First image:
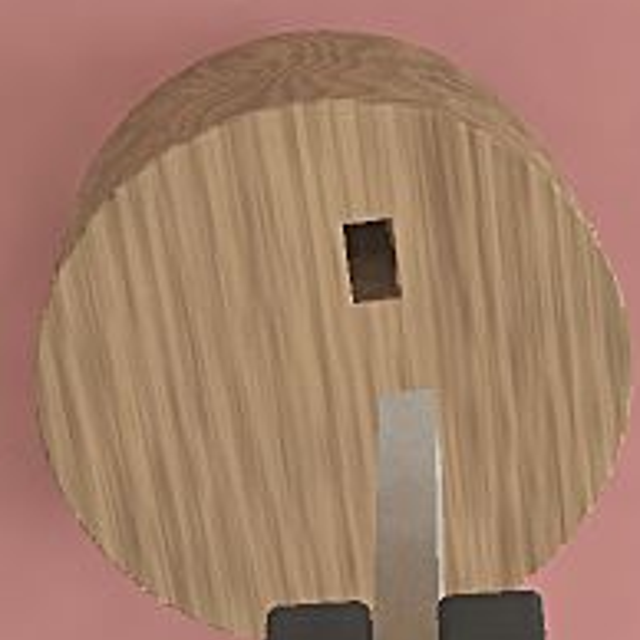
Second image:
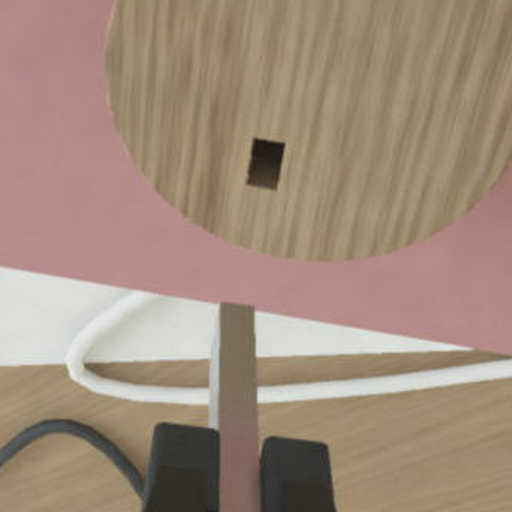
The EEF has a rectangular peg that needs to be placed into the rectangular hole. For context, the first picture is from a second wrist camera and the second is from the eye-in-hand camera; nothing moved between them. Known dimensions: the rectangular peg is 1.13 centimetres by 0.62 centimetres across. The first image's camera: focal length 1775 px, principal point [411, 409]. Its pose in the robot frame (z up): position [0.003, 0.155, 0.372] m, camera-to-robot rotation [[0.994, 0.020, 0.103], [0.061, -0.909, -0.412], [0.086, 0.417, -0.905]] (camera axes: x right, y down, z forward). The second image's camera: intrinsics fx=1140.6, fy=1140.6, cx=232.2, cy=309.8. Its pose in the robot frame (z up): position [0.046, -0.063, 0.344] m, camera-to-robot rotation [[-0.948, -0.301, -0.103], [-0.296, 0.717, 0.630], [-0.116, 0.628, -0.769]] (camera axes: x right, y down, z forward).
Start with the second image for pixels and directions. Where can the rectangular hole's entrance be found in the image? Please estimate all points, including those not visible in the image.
[265, 164]

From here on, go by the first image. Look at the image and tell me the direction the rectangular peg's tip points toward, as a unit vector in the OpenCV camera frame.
[0.00, -0.54, 0.84]

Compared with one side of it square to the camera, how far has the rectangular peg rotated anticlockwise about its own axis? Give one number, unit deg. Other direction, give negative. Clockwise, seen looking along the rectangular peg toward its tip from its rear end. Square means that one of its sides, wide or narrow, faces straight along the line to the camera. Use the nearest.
4.7

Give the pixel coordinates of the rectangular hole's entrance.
[372, 261]

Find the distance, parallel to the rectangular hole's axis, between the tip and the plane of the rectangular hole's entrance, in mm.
56.5 mm

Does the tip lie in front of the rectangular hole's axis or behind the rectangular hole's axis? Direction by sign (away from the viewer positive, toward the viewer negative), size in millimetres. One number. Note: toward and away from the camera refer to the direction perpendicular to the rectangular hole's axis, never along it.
0.4

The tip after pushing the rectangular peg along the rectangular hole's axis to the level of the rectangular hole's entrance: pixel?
[377, 263]

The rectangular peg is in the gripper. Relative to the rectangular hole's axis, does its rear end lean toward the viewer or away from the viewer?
away

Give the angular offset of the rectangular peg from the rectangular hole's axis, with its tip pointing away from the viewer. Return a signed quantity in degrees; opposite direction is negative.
-7.0

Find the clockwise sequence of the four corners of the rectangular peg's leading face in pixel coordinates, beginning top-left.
[379, 392], [434, 388], [441, 471], [388, 474]

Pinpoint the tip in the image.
[411, 432]

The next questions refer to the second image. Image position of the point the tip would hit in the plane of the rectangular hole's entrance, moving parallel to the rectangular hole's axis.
[262, 162]

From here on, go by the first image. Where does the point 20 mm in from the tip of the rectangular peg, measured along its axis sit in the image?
[411, 537]

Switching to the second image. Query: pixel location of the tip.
[232, 329]

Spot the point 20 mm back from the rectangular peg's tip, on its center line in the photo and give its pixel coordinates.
[232, 397]

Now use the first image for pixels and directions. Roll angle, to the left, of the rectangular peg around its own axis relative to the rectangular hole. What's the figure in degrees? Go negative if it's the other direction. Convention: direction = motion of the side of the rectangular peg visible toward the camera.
-1.6

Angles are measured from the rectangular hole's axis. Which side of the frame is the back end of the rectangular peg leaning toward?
Left

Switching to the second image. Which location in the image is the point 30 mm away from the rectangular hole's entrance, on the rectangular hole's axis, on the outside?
[251, 245]

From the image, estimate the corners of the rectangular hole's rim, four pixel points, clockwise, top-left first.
[253, 138], [285, 143], [277, 190], [246, 185]

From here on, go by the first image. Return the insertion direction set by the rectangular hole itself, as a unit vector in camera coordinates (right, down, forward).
[-0.09, -0.42, 0.91]
